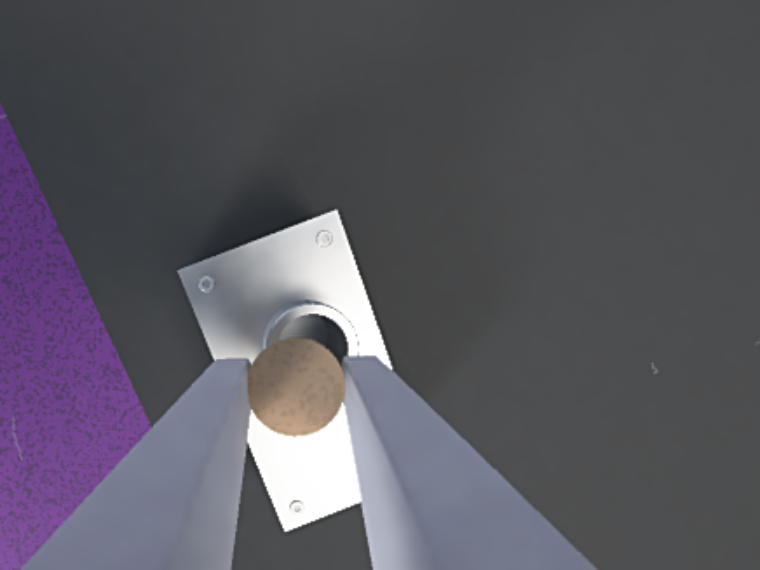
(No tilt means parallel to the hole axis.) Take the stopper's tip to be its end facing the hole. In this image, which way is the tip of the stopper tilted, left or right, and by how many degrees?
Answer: Right, 10 degrees
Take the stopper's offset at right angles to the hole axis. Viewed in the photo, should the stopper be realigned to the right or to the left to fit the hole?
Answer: Right
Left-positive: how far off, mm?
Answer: 2 mm
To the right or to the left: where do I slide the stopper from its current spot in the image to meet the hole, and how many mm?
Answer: To the right, 2 mm
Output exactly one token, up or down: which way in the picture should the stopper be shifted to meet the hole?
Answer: up
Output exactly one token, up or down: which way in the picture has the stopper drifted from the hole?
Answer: down
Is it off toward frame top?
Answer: No
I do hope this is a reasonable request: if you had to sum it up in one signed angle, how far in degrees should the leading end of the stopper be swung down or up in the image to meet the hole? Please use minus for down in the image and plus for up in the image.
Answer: +5°
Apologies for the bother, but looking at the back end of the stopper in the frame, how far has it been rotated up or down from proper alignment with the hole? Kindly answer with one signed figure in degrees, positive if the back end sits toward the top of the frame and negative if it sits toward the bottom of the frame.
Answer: +5°
